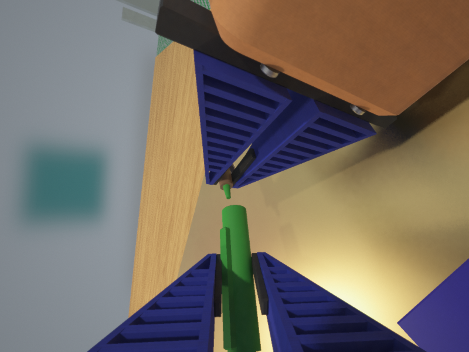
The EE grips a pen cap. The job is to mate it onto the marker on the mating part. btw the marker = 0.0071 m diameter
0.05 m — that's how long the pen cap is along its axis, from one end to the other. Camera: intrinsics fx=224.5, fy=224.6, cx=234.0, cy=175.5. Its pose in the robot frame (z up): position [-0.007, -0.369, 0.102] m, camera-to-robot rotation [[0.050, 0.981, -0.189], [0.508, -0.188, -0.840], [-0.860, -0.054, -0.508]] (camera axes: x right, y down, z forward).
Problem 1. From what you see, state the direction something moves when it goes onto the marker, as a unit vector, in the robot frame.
[-0.87, -0.47, -0.13]
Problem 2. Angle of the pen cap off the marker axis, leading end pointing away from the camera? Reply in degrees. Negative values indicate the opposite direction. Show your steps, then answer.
If it were straight, the pen cap would be seen about 60° from end-on
It's seen about 64° from end-on
Its back end leans 64 - 60 = 4° farther from the camera, so its leading end points closer to the camera
Answer: -4
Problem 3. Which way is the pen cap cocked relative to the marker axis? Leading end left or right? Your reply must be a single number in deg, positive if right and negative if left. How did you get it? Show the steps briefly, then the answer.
Leading end at [234, 210]
30 mm back along its center line: [239, 283]
If it were straight, that would be at [248, 281]
The difference has a component of 9.3 px left
At about 2.74 px/mm, that's 9.3 / 2.74 = 3.4 mm
Its back end leans asin(3.4 / 30) = 7° that way, so its leading end points right
Answer: 7
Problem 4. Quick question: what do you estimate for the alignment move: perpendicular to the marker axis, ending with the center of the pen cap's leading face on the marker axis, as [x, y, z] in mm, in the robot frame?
[0.4, -1.0, 0.9]
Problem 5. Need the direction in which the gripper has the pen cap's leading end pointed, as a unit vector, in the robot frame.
[-0.91, -0.36, -0.19]
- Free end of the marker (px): [228, 197]
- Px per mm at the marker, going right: 2.1
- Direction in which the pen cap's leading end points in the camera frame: [-0.07, -0.82, 0.57]
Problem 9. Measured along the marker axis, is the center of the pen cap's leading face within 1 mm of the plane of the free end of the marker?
No
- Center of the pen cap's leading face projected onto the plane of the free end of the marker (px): [231, 196]
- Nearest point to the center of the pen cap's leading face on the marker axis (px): [231, 211]
